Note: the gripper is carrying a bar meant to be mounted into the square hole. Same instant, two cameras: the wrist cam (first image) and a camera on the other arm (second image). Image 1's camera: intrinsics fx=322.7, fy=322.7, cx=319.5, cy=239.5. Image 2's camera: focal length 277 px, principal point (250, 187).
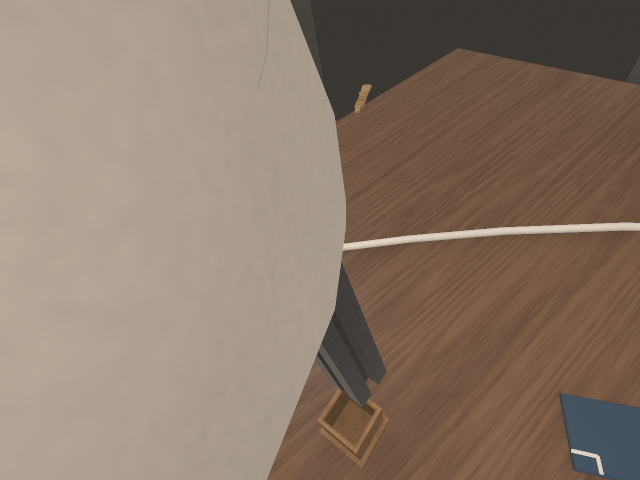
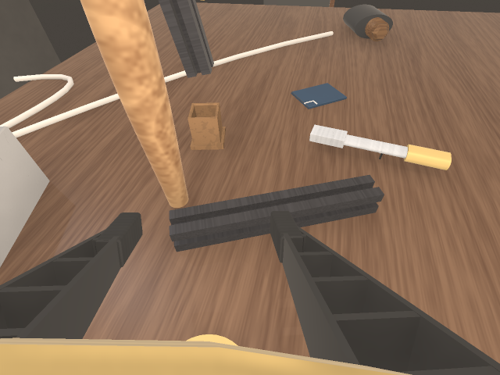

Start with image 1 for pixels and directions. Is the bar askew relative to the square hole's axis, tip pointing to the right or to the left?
Right
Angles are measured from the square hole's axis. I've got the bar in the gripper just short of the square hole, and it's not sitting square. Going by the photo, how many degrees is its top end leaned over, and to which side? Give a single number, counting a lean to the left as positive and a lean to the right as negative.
8°
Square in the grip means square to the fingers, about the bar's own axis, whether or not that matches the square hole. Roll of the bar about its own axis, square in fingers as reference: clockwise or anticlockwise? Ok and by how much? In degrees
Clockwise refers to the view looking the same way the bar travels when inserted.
Clockwise, 17°
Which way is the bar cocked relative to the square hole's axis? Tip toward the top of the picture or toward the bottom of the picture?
Down
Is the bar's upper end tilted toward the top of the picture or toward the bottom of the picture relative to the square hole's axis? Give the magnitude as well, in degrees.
Up, 6°
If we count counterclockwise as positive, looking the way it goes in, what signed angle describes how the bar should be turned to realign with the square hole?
3°
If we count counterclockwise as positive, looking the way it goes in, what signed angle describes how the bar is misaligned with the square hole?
-3°
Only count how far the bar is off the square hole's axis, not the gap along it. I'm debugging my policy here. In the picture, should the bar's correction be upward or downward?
Downward
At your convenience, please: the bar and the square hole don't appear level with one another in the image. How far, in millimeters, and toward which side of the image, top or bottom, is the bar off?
Toward the top, 7 mm
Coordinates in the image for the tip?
(358, 377)
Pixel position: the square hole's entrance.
(349, 414)
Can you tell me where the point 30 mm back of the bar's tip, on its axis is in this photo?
(335, 336)
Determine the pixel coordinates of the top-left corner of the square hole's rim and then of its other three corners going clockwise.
(344, 387), (375, 409), (354, 445), (323, 419)
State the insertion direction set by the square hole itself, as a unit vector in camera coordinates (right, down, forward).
[0.18, 0.64, 0.75]
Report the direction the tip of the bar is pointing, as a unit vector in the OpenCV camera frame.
[0.31, 0.69, 0.65]
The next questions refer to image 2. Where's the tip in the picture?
(201, 70)
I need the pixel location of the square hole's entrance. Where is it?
(204, 110)
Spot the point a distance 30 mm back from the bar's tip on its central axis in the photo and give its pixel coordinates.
(183, 18)
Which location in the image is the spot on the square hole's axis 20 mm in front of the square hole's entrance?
(199, 81)
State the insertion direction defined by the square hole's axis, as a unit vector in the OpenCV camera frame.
[0.03, 0.69, 0.73]
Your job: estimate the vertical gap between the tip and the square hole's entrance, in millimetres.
23 mm
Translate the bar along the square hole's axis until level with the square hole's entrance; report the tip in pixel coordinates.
(206, 102)
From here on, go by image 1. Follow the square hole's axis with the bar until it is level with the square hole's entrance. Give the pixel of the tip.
(363, 394)
